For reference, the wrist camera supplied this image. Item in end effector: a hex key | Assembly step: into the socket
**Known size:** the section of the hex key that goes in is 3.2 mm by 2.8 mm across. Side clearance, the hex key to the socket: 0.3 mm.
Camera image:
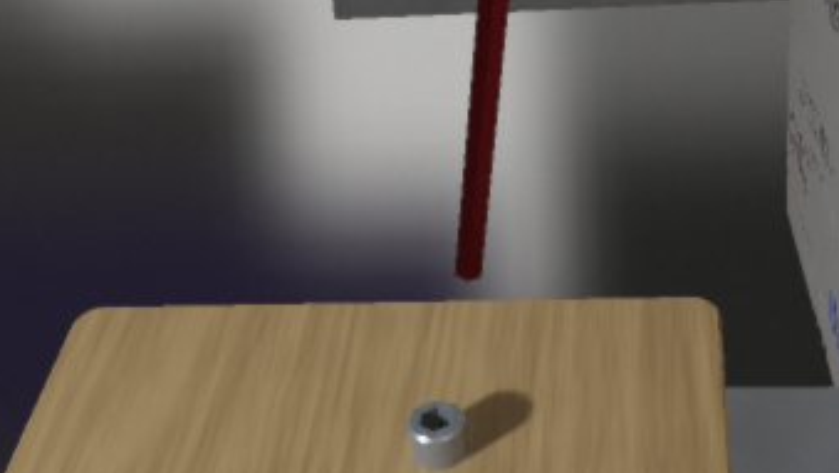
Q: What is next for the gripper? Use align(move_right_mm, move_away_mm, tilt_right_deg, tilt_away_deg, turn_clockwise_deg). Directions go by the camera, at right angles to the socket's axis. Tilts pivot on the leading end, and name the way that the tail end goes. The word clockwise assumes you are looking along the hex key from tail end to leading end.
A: align(-5.8, 1.6, -9, 4, 2)
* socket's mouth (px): (435, 419)
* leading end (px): (468, 272)
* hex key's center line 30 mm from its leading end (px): (491, 22)
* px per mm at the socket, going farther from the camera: 6.2
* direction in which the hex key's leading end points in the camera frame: [-0.07, 0.73, 0.68]
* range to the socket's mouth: 16.3 cm
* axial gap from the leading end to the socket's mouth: 21.6 mm
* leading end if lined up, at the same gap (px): (411, 271)
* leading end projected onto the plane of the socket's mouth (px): (487, 421)
